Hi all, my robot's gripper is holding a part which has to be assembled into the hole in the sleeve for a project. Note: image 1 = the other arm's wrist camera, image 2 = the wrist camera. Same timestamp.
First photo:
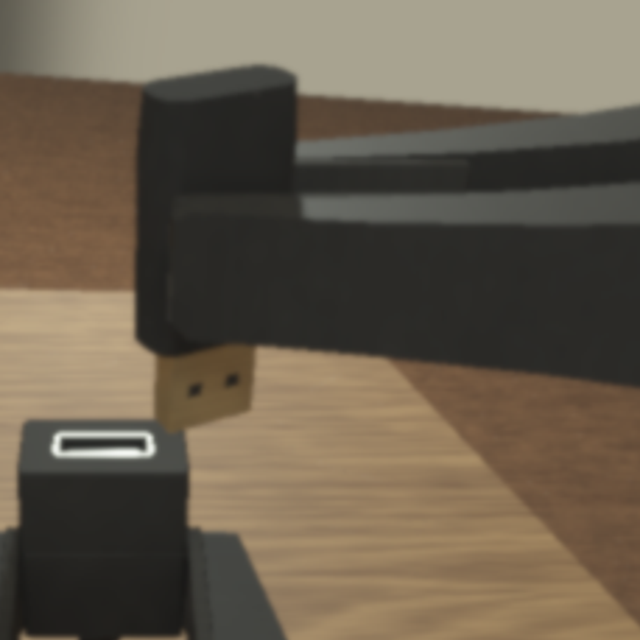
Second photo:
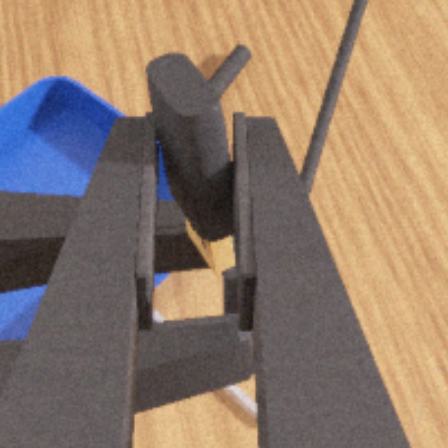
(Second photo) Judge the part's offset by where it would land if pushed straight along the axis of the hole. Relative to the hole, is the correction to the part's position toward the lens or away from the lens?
Away from the lens
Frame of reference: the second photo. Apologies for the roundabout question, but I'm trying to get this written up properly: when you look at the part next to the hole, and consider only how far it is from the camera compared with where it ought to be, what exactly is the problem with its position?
It's too close to the camera
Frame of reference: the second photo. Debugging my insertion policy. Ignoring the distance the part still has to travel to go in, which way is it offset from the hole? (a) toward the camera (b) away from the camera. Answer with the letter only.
a
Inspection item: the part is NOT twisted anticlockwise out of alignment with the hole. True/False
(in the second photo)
False
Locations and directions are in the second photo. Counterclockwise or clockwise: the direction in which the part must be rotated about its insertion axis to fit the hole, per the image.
clockwise
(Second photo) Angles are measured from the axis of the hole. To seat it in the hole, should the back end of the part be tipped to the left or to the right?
right
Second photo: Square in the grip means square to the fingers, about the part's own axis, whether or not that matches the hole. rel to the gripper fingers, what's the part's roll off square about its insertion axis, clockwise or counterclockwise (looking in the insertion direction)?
counterclockwise
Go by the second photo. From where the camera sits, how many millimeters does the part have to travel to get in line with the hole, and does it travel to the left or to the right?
10 mm, to the right
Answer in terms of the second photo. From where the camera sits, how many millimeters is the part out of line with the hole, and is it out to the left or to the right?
10 mm, to the left
